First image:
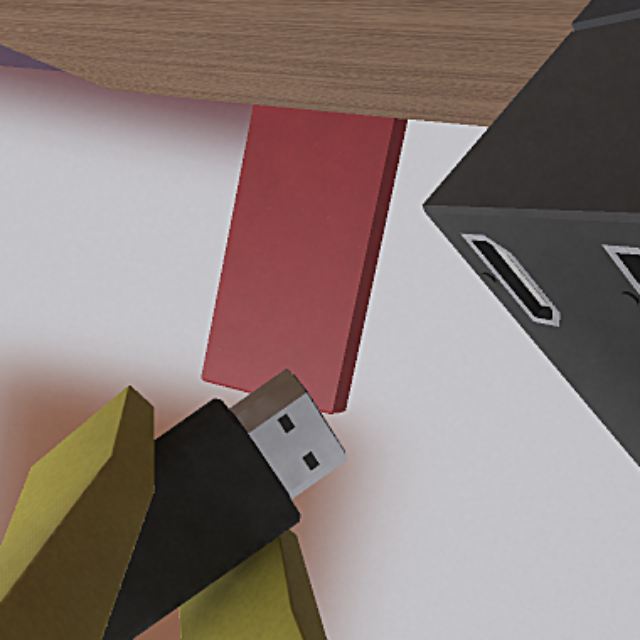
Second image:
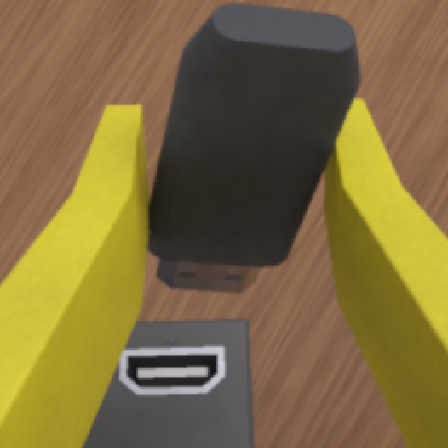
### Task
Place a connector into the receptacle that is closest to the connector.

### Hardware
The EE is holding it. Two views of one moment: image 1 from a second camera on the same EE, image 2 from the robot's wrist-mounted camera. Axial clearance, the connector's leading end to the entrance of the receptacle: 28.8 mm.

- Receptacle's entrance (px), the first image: (516, 281)
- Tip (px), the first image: (320, 416)
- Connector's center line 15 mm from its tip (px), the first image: (221, 486)
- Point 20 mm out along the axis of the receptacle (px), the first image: (414, 402)
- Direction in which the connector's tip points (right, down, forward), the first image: [0.82, -0.58, 0.01]
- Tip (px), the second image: (205, 277)
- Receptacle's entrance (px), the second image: (172, 370)
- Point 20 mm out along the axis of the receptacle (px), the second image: (163, 328)
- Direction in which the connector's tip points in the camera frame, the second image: [-0.19, 0.68, 0.70]
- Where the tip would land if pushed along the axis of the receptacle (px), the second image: (212, 344)
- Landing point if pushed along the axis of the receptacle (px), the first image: (467, 243)

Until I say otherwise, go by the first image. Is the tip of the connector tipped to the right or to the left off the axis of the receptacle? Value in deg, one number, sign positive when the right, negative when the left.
14

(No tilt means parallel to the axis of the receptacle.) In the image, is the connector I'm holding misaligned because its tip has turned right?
Yes

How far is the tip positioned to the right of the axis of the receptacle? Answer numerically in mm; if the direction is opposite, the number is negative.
-7.6

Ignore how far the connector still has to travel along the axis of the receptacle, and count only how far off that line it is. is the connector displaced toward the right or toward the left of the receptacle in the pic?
toward the left
